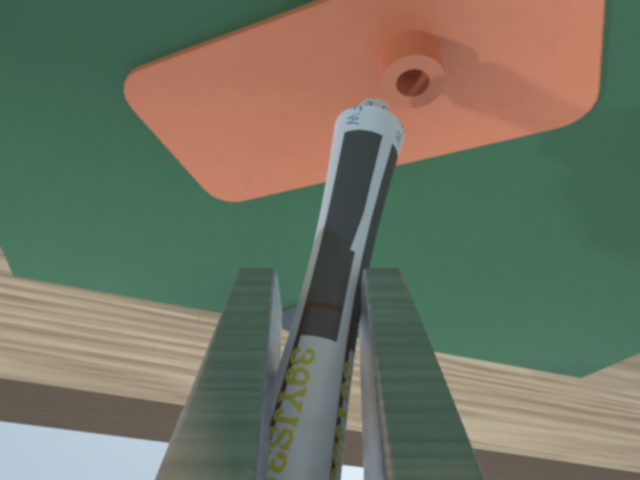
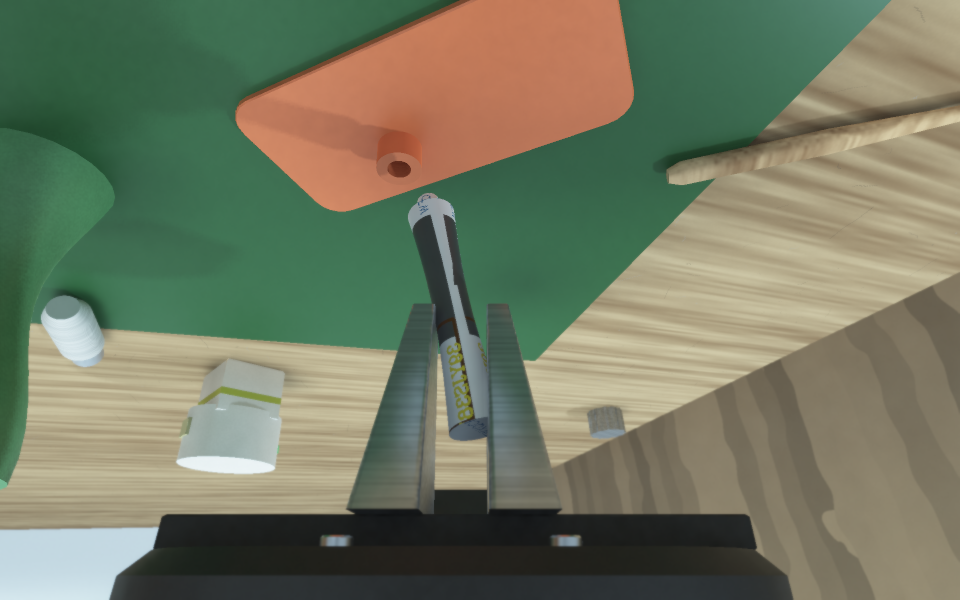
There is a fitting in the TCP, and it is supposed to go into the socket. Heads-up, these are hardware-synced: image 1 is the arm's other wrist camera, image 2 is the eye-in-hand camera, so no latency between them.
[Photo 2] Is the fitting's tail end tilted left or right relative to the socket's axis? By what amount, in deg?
9° right
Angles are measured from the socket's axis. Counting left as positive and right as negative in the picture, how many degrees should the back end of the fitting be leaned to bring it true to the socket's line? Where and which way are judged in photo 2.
9°
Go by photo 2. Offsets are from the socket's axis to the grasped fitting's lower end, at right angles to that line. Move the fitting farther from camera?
No
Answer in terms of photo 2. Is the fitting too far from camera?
Yes
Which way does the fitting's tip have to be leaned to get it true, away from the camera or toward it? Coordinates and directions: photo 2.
Toward
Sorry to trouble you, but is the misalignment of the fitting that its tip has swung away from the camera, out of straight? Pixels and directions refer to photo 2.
Yes
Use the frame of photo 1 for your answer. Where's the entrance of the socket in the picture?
(412, 83)
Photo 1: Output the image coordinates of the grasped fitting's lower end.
(374, 109)
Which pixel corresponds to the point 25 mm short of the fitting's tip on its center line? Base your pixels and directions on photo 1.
(348, 223)
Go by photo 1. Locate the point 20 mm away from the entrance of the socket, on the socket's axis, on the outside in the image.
(419, 157)
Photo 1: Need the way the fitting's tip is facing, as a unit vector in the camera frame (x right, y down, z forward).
[0.21, -0.84, 0.50]
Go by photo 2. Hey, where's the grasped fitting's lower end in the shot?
(427, 200)
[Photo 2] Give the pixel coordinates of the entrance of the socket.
(399, 169)
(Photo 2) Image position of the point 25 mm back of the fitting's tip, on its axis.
(444, 272)
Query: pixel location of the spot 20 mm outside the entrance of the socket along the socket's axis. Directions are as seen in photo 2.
(397, 226)
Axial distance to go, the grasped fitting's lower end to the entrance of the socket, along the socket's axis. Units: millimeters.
10.2 mm
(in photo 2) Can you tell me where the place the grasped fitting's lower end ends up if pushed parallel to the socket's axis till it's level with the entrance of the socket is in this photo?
(427, 172)
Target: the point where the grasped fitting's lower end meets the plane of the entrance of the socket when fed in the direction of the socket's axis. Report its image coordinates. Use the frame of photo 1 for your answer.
(373, 74)
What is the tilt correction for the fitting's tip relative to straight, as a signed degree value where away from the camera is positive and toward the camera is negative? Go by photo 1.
+2°
